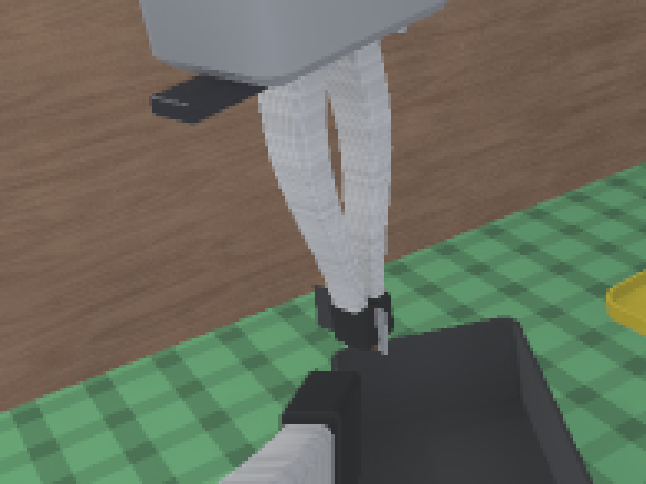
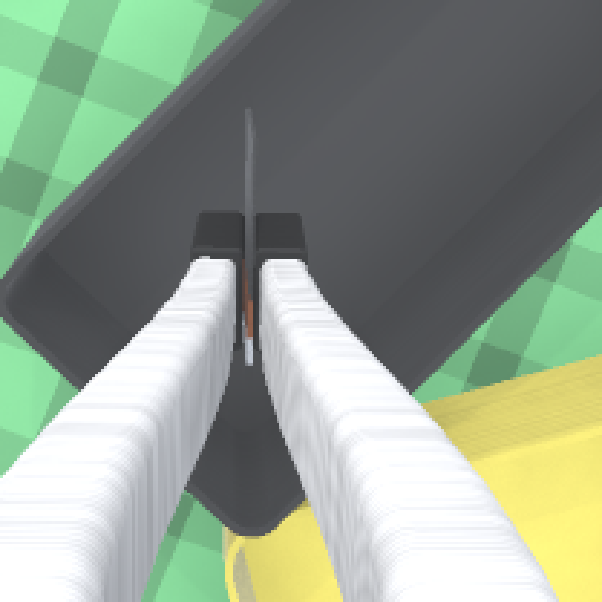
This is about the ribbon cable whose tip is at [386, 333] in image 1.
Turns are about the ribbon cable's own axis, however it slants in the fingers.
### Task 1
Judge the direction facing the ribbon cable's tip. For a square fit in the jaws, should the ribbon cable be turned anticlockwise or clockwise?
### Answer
Anticlockwise
